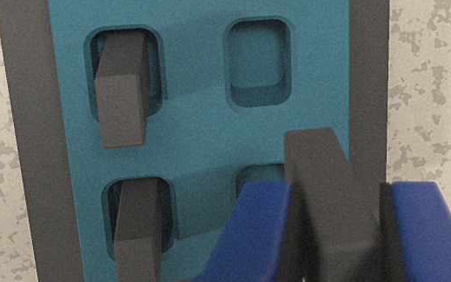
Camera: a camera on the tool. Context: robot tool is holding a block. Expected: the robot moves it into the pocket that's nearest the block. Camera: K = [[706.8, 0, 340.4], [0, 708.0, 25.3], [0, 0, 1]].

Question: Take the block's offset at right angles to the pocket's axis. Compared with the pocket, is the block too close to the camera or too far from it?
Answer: Too far
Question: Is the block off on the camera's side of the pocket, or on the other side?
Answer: the other side
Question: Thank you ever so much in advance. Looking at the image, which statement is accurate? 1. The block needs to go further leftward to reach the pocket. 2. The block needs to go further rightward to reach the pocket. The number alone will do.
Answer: 1
